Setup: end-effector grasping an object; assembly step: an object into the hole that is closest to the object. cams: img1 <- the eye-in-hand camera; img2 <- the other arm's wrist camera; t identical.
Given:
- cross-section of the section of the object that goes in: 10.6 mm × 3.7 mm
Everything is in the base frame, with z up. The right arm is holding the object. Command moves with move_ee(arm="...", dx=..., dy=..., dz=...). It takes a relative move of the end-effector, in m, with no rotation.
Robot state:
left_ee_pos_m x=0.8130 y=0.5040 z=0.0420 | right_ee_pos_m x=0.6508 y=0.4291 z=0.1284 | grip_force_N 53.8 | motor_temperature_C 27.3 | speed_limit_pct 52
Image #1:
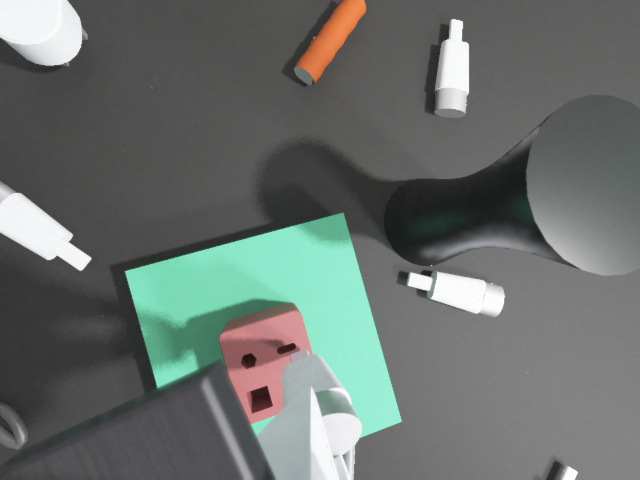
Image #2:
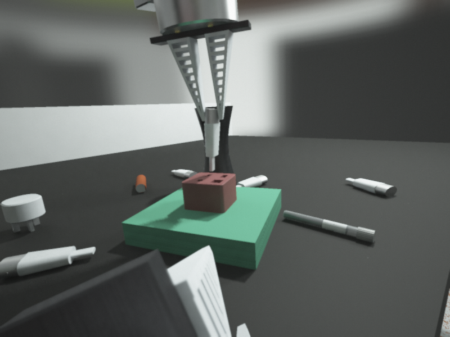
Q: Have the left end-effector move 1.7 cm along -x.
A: move_ee(arm="left", dx=-0.0170, dy=0.0000, dz=0.0000)
